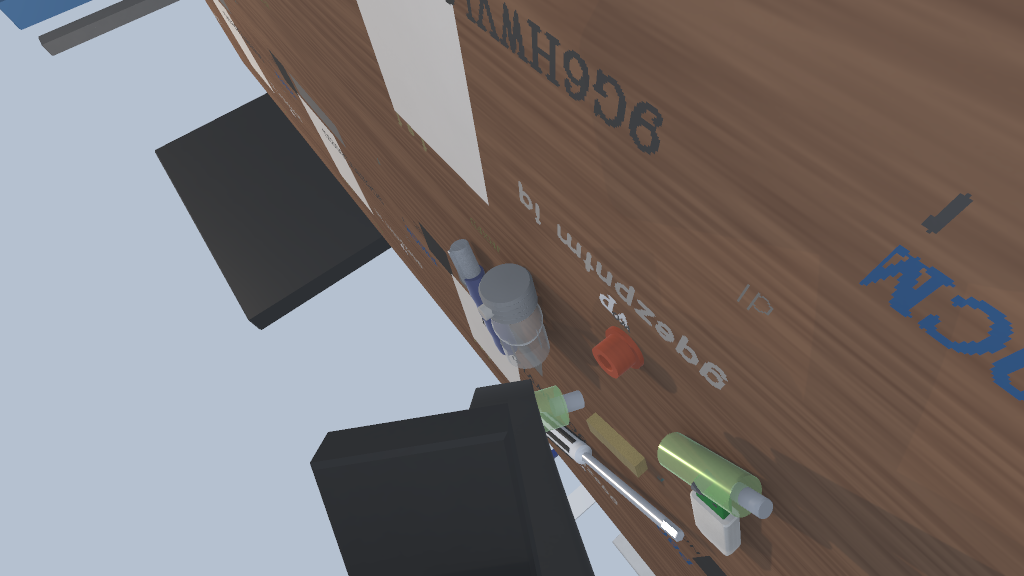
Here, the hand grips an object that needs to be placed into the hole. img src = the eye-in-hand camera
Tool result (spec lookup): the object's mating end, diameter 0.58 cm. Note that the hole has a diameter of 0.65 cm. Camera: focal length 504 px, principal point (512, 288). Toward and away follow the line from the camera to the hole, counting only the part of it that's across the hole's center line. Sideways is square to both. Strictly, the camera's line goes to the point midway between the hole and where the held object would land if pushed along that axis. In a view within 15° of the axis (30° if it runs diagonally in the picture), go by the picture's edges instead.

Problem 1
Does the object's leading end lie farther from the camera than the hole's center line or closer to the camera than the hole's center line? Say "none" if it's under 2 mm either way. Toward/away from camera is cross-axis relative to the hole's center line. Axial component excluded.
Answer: none
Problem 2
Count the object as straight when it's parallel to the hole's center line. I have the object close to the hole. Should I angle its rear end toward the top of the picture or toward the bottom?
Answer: Bottom
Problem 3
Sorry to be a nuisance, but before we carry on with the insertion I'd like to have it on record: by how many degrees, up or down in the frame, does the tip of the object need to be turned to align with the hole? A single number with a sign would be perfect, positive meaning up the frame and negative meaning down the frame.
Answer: +20°
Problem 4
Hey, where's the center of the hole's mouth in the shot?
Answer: (604, 363)
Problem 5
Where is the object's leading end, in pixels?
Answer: (581, 398)
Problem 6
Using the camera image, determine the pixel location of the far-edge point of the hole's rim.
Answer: (602, 365)
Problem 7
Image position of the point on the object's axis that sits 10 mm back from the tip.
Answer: (552, 407)
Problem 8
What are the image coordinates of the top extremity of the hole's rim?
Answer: (598, 355)
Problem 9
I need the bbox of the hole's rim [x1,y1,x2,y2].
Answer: [598, 355, 611, 370]
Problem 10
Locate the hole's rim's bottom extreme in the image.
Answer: (611, 370)
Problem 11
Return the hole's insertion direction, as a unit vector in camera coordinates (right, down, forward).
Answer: [0.79, -0.56, 0.25]
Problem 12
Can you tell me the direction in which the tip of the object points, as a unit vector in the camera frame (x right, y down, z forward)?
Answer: [0.95, -0.24, 0.22]
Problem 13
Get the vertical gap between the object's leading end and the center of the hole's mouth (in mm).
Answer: 14.3
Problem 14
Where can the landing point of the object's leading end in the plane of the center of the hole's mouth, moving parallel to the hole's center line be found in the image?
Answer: (613, 372)
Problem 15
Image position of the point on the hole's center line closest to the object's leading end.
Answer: (572, 389)
